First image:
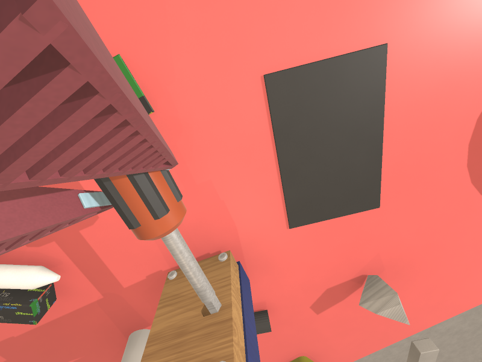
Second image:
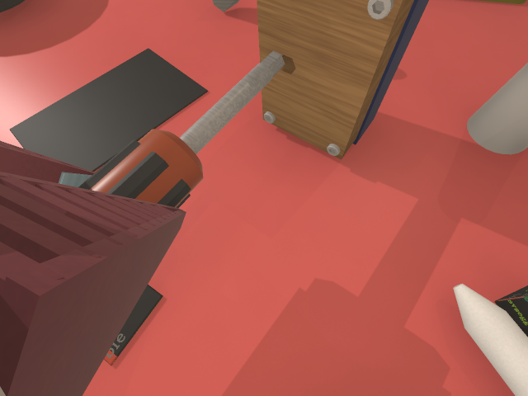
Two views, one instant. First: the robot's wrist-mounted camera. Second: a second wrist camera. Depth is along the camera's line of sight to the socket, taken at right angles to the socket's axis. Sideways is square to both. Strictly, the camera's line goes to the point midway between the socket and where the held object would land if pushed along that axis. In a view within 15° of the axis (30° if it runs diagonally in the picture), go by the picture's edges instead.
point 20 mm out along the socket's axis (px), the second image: (260, 91)
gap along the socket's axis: 0.2 mm
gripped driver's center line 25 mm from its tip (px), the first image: (196, 277)
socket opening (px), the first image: (207, 309)
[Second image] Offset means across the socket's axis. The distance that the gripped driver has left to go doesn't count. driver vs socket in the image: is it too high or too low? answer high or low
high
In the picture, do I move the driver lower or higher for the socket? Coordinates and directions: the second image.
Move it lower in the picture.
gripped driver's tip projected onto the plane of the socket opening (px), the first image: (215, 307)
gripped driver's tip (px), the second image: (277, 59)
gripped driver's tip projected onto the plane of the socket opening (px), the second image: (278, 59)
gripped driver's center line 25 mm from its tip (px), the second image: (242, 93)
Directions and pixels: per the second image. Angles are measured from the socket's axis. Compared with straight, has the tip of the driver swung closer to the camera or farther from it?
closer
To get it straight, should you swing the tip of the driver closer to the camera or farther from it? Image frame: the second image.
farther
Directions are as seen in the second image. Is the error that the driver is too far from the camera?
Yes
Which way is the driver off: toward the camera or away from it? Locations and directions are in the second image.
Away from the camera, 2.3 mm.
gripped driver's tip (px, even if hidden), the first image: (215, 307)
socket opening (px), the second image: (287, 64)
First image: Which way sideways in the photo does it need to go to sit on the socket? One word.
left
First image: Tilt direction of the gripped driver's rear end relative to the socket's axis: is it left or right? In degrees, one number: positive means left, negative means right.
-2
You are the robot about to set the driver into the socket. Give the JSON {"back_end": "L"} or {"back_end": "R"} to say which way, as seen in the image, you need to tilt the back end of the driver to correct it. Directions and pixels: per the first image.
{"back_end": "L"}
